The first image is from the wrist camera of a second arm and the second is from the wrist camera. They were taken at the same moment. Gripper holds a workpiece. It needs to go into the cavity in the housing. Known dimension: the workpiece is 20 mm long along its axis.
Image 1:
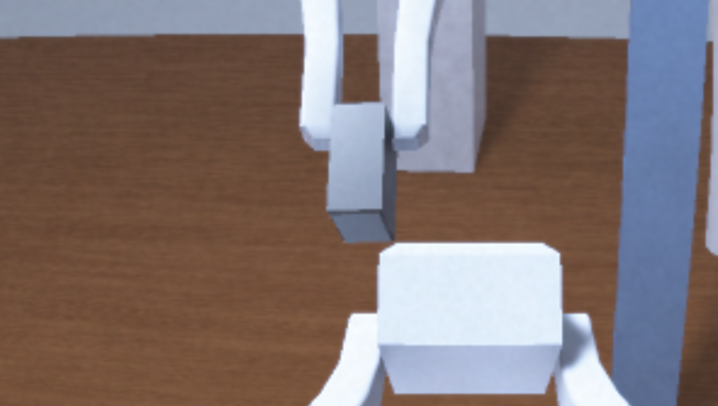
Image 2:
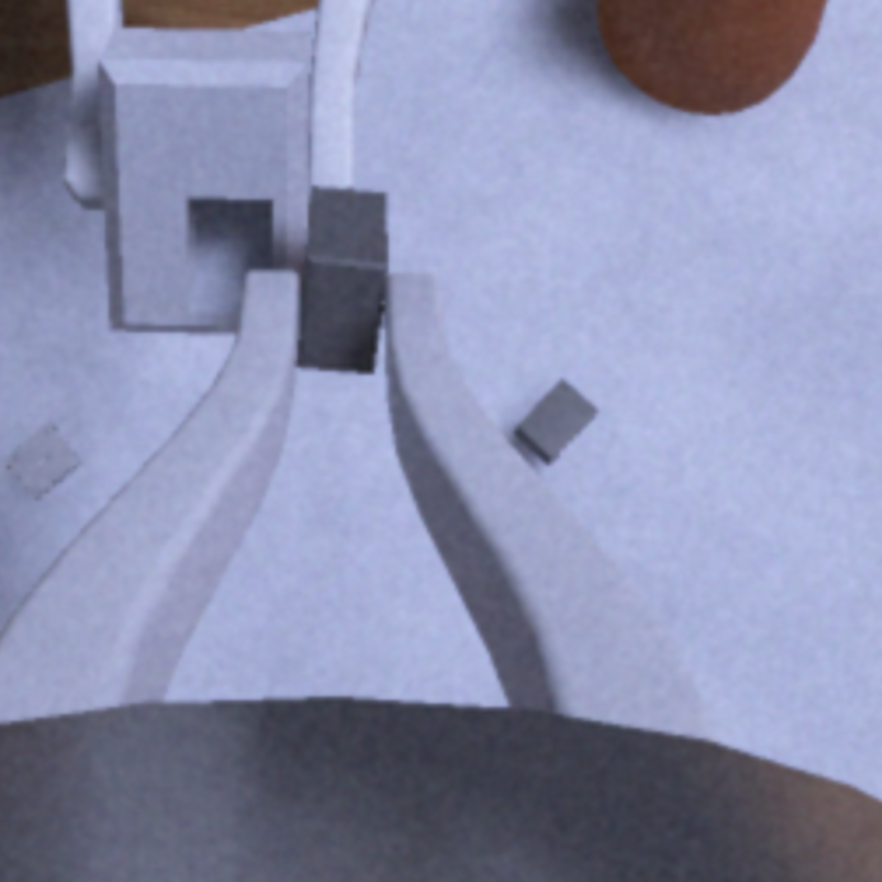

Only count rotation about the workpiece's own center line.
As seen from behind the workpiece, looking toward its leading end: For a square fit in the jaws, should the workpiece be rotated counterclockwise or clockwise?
counterclockwise
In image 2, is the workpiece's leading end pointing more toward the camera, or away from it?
away
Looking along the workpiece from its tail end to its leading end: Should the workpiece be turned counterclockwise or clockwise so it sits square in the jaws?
counterclockwise
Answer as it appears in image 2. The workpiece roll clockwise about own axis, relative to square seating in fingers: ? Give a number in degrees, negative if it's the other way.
+5
